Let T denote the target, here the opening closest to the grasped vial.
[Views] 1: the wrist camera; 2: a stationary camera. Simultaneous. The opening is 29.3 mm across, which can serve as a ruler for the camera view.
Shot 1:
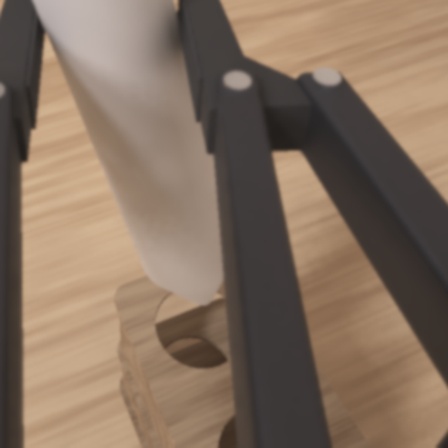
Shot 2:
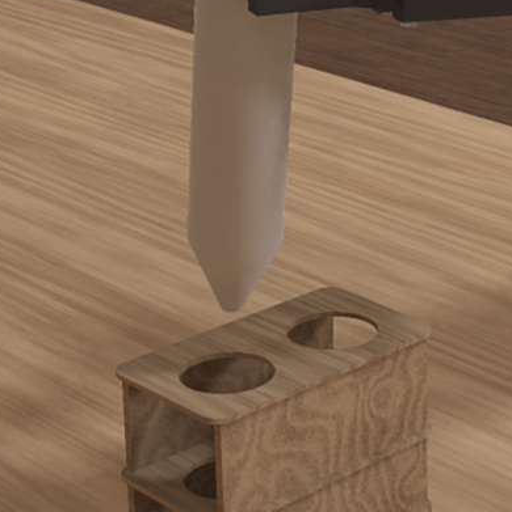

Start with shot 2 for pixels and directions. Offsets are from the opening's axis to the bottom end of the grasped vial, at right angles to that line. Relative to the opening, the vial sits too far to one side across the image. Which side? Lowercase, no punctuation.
right
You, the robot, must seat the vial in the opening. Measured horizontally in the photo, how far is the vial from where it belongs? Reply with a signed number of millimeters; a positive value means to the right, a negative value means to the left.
+2.2 mm
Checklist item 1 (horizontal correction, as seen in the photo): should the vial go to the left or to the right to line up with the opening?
Left
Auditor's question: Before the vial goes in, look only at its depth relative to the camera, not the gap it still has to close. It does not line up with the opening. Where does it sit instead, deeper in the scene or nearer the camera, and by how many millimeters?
Deeper in the scene, 0.8 mm
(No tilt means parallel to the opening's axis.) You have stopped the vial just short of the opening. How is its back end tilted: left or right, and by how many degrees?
Right, 4°
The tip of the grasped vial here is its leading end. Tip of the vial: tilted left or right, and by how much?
Left by 4°
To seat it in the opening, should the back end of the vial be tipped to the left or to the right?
left
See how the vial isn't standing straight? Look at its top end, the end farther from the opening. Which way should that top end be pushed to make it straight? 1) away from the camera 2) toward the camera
1
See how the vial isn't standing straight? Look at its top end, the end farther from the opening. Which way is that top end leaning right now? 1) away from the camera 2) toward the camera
2
